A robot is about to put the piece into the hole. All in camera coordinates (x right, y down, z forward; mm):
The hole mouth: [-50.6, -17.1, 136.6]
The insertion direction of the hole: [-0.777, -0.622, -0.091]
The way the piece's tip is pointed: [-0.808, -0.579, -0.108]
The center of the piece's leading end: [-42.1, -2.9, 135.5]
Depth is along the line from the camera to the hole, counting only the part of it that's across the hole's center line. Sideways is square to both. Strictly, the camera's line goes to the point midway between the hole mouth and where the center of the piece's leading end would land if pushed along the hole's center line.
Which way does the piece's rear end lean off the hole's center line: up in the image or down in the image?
Up

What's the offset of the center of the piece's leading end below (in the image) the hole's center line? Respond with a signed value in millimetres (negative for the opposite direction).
6.0

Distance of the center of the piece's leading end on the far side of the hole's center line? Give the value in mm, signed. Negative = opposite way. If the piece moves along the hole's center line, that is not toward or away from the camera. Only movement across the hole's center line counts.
-1.6
